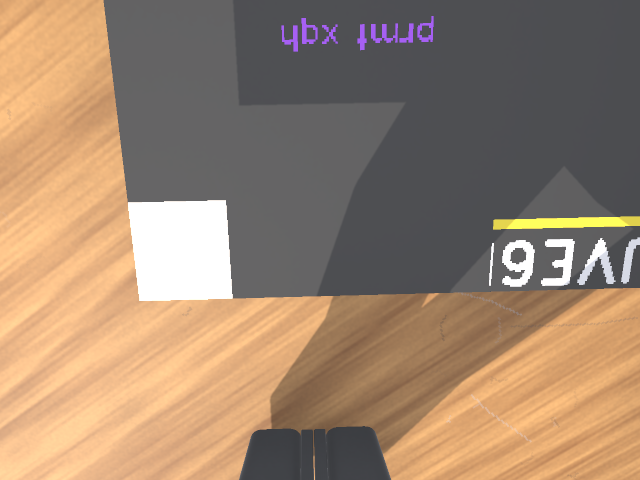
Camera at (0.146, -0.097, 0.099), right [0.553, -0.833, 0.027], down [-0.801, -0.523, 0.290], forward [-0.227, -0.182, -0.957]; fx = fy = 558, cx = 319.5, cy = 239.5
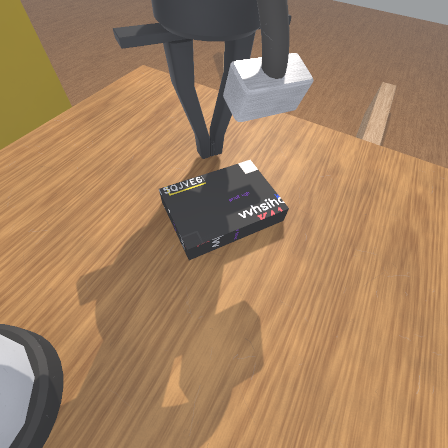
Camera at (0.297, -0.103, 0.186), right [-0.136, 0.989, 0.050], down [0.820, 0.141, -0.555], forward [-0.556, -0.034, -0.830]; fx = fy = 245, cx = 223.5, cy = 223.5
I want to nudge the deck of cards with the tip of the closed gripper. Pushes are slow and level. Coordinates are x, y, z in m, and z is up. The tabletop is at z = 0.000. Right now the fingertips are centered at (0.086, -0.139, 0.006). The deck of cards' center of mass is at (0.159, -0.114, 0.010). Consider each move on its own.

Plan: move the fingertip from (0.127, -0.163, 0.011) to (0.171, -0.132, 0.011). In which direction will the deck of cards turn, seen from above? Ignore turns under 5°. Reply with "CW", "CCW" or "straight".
CCW

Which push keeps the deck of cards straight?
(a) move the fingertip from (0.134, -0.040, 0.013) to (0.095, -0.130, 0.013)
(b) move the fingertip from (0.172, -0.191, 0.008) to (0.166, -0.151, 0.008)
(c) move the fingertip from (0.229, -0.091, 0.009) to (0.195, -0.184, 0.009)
(b)

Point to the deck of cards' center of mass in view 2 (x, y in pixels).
(222, 205)
